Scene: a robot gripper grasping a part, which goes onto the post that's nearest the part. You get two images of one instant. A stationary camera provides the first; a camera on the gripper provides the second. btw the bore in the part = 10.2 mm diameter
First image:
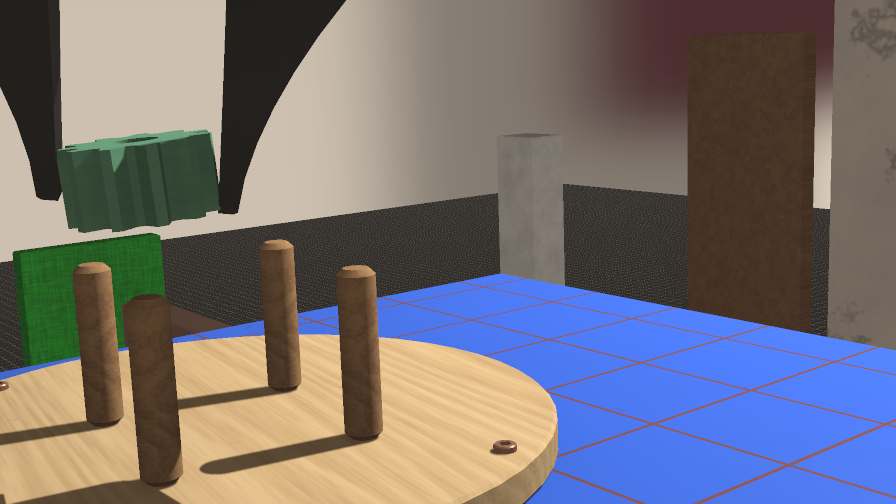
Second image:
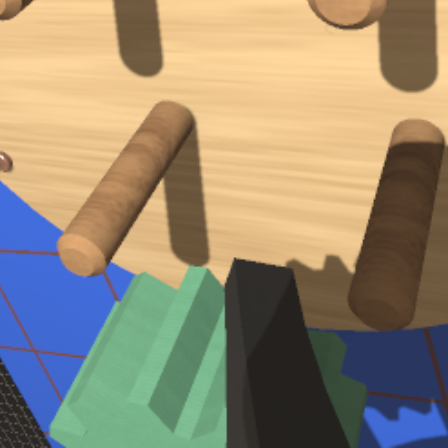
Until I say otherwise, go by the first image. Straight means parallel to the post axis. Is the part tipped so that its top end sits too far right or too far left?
left
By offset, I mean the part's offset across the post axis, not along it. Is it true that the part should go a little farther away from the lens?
No
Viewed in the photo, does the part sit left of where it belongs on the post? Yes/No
No
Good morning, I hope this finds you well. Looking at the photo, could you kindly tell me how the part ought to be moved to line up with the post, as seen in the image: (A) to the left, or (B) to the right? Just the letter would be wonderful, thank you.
A
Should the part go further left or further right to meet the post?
left
